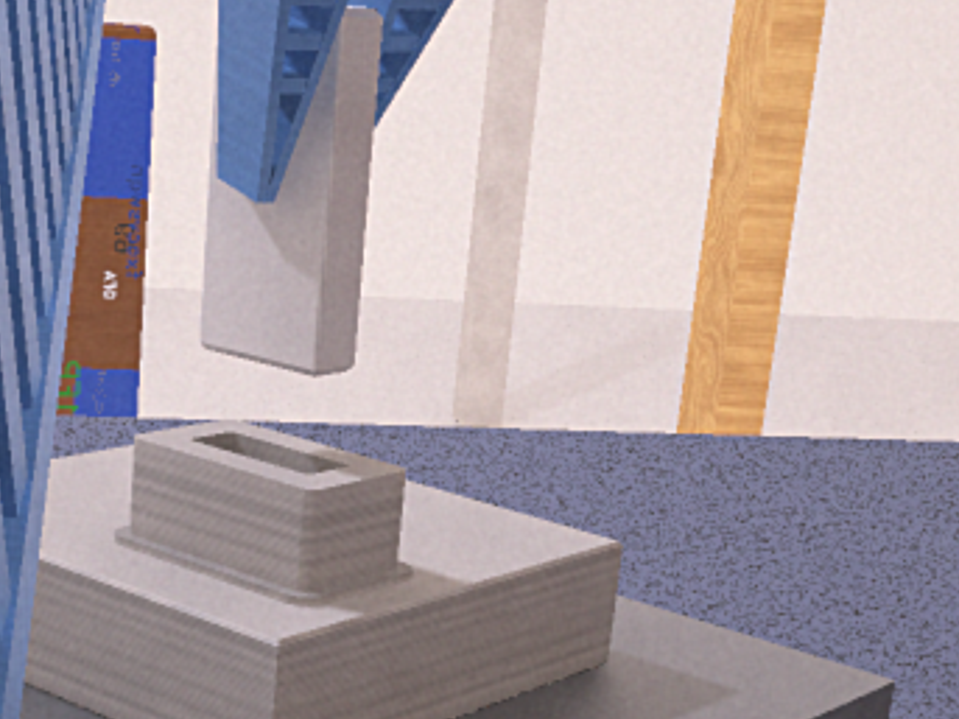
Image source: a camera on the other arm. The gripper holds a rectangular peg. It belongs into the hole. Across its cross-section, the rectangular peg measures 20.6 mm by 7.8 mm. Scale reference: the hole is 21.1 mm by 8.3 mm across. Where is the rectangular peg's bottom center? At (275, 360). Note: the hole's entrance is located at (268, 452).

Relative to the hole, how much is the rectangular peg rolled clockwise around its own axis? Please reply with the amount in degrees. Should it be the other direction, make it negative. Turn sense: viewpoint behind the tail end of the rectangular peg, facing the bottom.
0.0

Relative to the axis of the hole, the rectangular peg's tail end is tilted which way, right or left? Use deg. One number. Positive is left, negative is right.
0.2

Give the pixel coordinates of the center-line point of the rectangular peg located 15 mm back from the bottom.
(283, 242)

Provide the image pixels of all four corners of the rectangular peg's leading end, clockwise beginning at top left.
(204, 349), (238, 345), (347, 372), (314, 377)

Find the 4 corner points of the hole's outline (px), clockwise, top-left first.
(187, 439), (231, 431), (351, 466), (308, 475)

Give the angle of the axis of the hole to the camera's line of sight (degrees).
76.1

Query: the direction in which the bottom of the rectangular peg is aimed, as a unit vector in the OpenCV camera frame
[-0.07, 0.94, 0.32]

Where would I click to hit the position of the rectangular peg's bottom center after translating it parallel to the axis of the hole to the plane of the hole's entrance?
(268, 452)

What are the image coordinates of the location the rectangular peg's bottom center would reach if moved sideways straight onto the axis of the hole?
(275, 360)
